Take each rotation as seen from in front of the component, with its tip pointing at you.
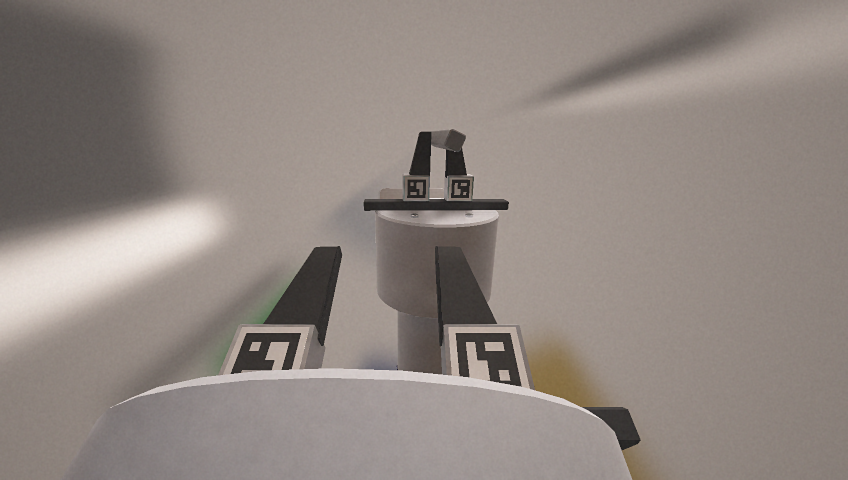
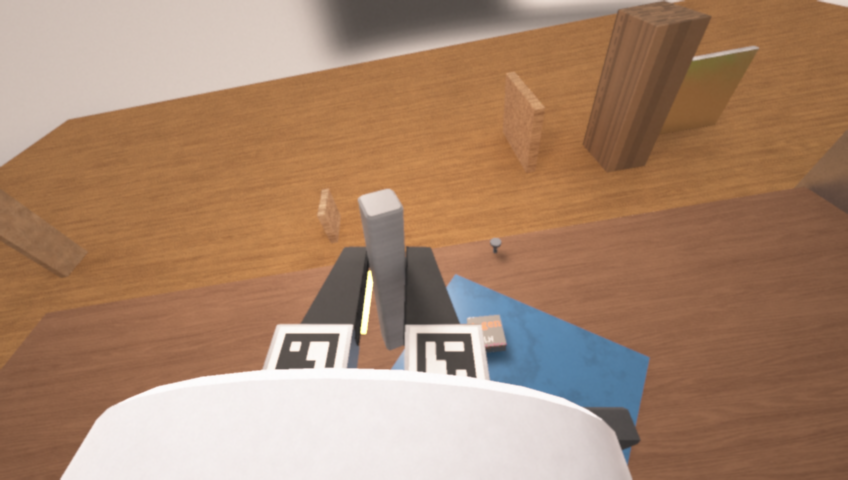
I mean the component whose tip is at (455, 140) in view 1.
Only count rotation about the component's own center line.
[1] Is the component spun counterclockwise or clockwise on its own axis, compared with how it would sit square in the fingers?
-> clockwise
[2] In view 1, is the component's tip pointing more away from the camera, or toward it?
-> toward
